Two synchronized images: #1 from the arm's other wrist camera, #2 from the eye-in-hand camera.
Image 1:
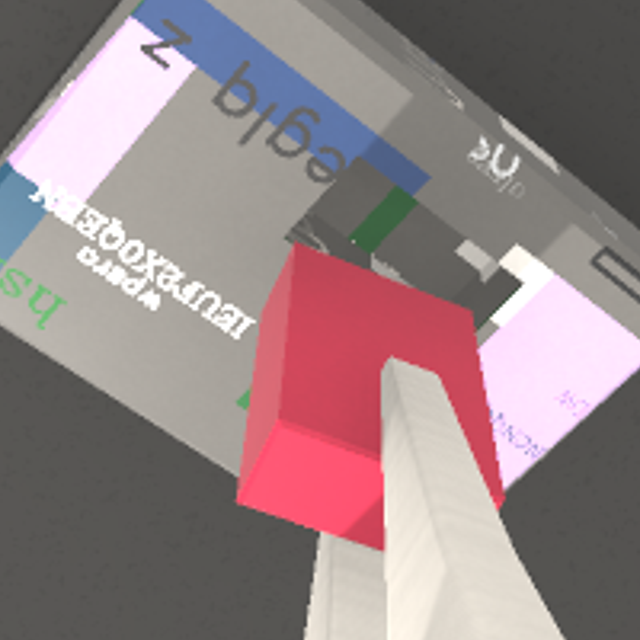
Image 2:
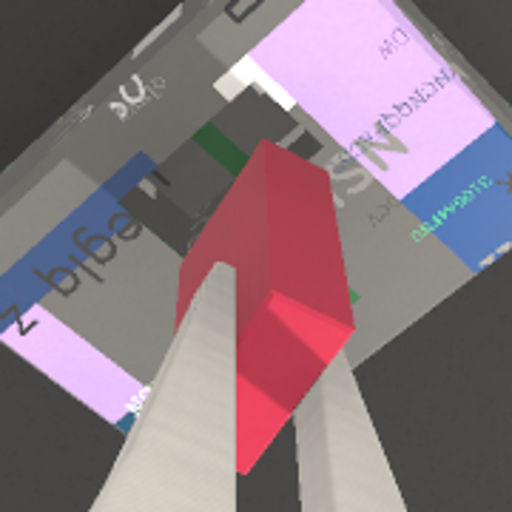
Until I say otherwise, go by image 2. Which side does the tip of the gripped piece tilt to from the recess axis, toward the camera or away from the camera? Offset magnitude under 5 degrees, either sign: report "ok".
ok

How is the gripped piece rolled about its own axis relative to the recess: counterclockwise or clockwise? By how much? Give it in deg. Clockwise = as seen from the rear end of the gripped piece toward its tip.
counterclockwise, 15.7 degrees

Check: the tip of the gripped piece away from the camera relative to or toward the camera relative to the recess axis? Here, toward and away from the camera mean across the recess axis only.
away
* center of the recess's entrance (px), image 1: (405,260)
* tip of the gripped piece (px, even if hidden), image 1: (366,309)
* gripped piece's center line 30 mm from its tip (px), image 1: (370,469)
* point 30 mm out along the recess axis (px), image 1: (418,409)
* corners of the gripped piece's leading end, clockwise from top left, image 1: (297,244), (465,310), (432,370), (267,308)
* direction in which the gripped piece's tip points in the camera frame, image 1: [-0.04, -0.42, 0.91]
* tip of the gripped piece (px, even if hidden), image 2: (252,217)
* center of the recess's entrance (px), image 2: (219,174)
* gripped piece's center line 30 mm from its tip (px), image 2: (257,359)
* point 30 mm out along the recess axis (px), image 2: (215,306)
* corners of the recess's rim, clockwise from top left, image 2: (116,202), (254,80), (324,146), (187,262)
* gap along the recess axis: 2.7 mm
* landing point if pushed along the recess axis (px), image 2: (252,207)
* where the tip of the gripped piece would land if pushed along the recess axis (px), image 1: (366,298)

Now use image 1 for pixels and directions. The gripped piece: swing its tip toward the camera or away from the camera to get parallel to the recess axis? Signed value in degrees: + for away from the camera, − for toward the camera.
0.0

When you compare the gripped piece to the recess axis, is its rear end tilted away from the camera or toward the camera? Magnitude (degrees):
0.0 degrees
